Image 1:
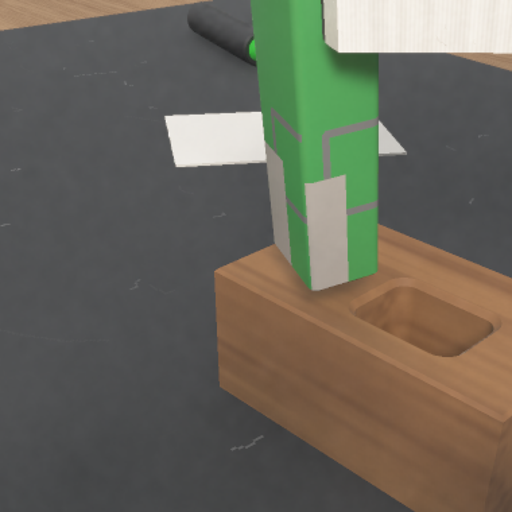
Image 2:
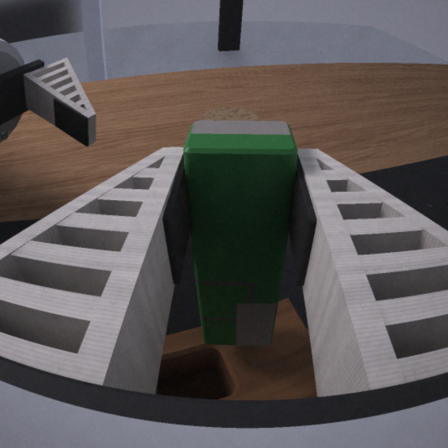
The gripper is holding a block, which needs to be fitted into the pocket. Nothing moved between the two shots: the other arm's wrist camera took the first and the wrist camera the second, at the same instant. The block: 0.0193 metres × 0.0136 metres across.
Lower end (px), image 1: (324, 257)
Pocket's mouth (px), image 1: (424, 314)
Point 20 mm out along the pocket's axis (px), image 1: (437, 214)
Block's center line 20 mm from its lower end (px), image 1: (319, 158)
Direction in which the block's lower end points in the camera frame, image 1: [0.07, 0.73, 0.68]
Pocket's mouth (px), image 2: (190, 378)
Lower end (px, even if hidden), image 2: (237, 327)
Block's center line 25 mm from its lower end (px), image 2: (238, 272)
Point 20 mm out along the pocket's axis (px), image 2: (187, 356)
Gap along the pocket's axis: 0.8 cm
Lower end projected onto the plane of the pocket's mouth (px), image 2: (235, 337)
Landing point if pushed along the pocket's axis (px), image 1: (323, 296)
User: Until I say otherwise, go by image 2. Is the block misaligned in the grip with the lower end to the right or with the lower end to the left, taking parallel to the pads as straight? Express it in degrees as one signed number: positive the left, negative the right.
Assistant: 0.0
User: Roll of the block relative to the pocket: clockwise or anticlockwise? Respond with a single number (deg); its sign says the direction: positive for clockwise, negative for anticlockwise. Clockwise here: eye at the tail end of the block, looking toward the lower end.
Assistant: 23.6
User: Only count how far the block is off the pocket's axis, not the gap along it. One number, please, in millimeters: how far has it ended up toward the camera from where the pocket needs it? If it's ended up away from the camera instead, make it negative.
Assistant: -15 mm
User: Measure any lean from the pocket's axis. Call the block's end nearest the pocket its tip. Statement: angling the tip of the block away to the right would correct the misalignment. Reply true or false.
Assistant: false
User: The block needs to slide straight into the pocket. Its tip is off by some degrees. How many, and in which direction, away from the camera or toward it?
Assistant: 7.1 degrees, toward the camera.
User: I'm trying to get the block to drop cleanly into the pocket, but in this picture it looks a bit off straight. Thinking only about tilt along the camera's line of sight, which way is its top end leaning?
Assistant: Away from the camera
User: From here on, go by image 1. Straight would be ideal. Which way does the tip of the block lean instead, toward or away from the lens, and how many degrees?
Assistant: Away from the lens, 6.7°
